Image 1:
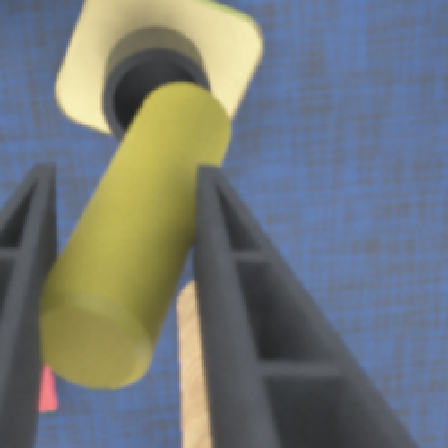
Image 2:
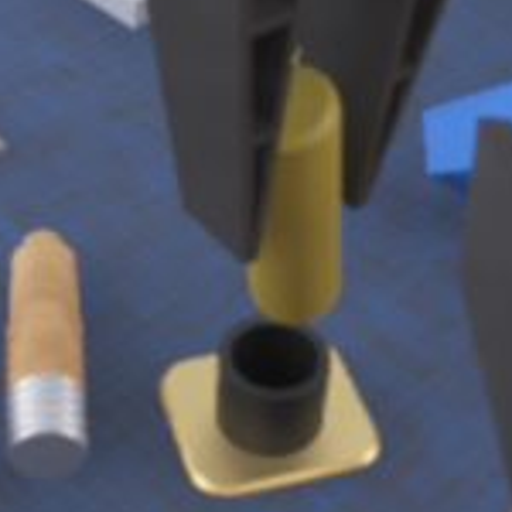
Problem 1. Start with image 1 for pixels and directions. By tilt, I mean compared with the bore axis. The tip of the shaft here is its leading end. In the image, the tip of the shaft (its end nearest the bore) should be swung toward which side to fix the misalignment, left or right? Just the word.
left
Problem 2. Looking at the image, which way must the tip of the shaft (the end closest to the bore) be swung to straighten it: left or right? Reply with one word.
left
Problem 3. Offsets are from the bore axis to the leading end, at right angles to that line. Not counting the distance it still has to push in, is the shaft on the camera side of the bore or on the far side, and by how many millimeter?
On the camera side, 1 mm.
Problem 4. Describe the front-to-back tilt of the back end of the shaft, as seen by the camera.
Leaning away from the camera
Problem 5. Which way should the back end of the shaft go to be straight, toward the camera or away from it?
Toward the camera, by 7°.
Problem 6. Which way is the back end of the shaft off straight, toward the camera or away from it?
Away from the camera, by 7°.
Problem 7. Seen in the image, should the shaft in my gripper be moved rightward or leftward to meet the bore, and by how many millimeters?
Leftward, 5 mm
